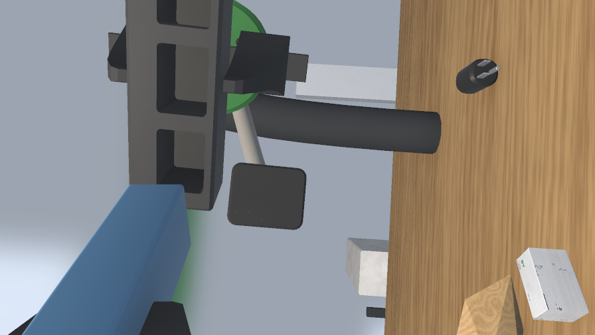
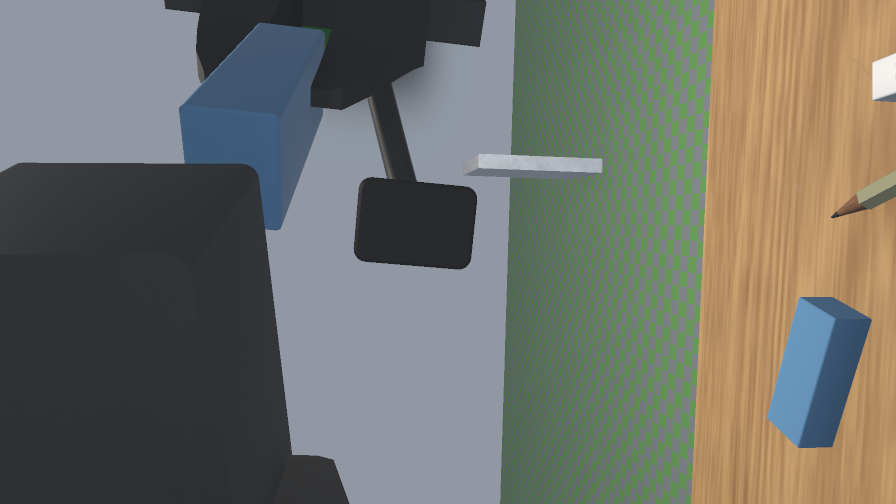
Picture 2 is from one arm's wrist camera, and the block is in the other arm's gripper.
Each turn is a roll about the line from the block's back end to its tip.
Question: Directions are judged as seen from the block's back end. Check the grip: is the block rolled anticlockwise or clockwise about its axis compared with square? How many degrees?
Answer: 0°
